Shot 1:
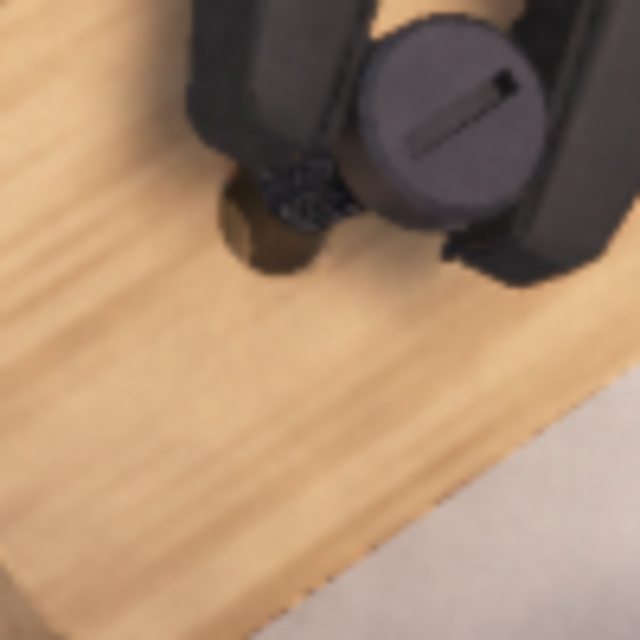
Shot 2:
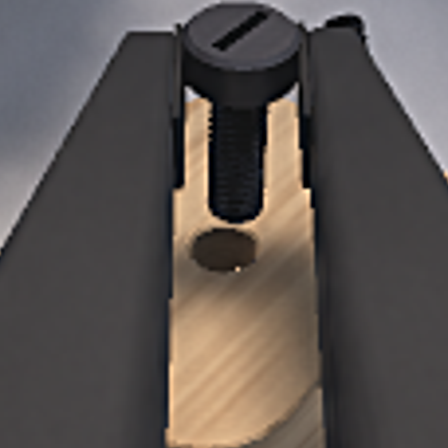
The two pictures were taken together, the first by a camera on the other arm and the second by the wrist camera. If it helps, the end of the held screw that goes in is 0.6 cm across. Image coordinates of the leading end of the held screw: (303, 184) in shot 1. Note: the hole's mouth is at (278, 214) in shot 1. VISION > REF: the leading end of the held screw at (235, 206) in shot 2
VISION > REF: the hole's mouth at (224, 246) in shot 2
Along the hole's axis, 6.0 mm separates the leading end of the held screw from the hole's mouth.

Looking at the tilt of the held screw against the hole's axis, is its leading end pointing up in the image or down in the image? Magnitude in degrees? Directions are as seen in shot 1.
Down, 1 degree

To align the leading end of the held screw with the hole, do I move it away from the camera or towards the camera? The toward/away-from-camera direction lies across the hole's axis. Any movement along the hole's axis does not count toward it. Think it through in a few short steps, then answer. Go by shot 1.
Shot 1: leading end at (303, 184), hole at (278, 214)
Shot 2: leading end at (235, 206), hole at (224, 246)
Let g be the gap along the axis, d the offset away from shot 1's camera, and s the offset downward in shot 1
s ≈ -1.1 mm
In shot 1 it looks 2.0 mm out along the axis: 0.43 g + 0.9 d = 2.0
In shot 2 it looks 4.2 mm out along the axis: 0.74 g - 0.45 d + 0.5 s = 4.2
Solving: g = 6.0 mm, d = -0.7 mm
Answer: Away
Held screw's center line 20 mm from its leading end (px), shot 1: (442, 121)
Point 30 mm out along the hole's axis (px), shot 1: (503, 129)
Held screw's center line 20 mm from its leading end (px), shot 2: (241, 50)
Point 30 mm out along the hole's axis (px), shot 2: (220, 14)
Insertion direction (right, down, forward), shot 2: [0.03, 0.79, 0.61]
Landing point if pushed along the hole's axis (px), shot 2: (235, 249)
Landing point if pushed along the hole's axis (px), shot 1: (262, 200)
